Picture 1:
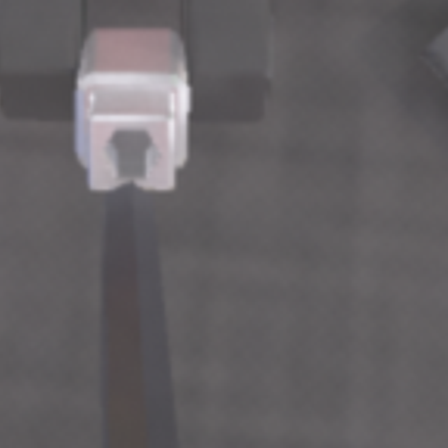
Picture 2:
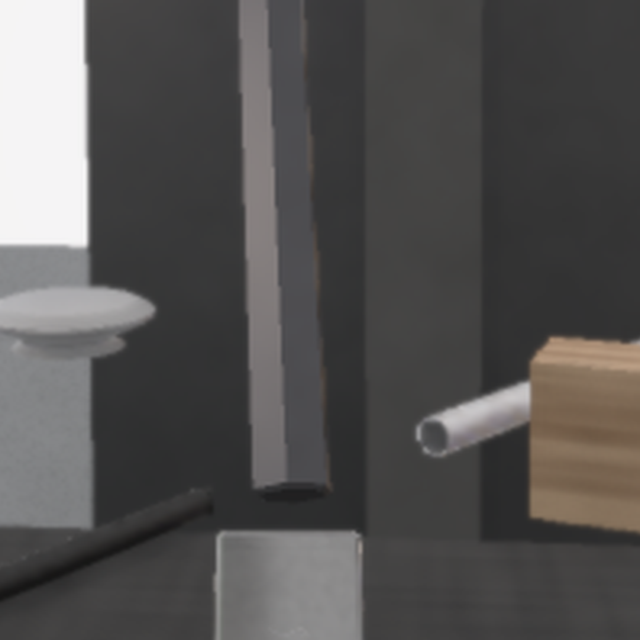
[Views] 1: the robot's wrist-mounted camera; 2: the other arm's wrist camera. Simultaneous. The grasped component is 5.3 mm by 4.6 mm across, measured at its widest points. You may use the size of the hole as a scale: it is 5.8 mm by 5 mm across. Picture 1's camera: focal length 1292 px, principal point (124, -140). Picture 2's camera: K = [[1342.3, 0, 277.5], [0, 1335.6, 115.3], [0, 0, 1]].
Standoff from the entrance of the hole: 3.4 mm
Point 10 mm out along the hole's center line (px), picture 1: (129, 199)
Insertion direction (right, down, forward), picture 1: [0.02, -0.17, 0.99]
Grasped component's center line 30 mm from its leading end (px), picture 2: (274, 79)
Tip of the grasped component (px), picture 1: (127, 205)

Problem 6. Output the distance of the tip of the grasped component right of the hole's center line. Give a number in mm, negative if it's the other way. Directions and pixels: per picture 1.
-0.2

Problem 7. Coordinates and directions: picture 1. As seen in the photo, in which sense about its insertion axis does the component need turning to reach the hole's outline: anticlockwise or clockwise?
clockwise

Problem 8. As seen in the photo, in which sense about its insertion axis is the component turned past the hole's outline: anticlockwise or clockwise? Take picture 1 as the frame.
anticlockwise
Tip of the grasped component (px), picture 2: (292, 495)

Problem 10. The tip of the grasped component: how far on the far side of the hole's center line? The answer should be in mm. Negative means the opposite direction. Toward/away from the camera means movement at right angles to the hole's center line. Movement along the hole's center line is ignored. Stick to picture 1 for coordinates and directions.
+3.7

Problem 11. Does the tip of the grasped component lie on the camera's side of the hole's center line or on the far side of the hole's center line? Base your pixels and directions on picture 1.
Far side
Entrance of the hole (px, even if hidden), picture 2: (288, 540)
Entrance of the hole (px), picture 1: (131, 154)
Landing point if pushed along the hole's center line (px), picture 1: (127, 190)
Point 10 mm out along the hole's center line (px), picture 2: (287, 375)
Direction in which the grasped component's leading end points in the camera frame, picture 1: [-0.02, -0.17, 0.99]
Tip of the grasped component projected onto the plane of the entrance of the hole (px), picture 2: (293, 551)
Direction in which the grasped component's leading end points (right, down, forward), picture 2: [0.04, 0.89, -0.46]
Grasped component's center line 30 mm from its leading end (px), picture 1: (136, 390)

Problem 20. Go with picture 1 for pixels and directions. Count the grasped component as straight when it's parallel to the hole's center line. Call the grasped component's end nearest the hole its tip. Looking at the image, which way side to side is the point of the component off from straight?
Left

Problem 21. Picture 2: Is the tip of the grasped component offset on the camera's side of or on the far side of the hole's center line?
Far side
